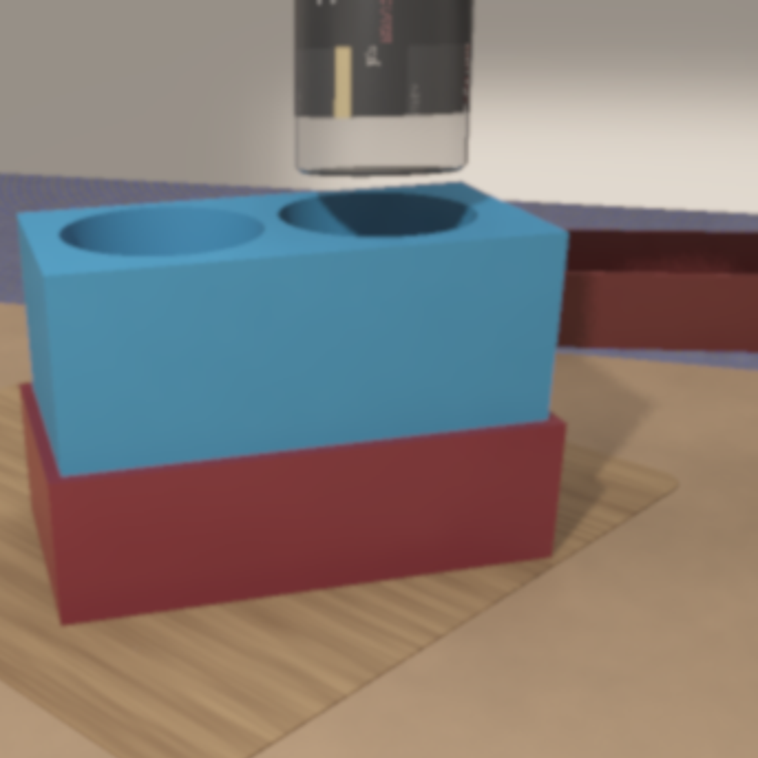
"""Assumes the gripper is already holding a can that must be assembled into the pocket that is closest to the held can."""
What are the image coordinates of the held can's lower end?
(380, 171)

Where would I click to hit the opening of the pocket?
(376, 213)

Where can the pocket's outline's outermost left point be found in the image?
(277, 212)

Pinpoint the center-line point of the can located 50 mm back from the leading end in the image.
(383, 12)

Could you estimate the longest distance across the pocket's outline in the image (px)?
200 px

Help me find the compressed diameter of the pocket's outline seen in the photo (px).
46 px

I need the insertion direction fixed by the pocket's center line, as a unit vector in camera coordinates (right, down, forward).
[0.02, 0.89, 0.45]

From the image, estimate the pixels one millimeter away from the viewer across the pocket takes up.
0.7

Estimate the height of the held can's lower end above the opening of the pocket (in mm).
13 mm

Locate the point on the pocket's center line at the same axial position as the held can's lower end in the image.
(378, 174)

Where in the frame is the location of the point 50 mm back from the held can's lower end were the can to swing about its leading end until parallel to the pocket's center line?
(386, 12)

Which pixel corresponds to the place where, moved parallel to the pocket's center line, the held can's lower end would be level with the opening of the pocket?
(379, 208)

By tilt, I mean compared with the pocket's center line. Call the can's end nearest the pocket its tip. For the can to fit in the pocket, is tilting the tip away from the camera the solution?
Yes

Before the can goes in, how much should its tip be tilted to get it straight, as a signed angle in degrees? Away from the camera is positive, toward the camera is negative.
+7°

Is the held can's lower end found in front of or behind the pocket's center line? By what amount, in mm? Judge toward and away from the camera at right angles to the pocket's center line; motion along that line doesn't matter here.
Unclear from this view: probably between 2 mm in front and 12 mm behind. A closer look or another angle would help.
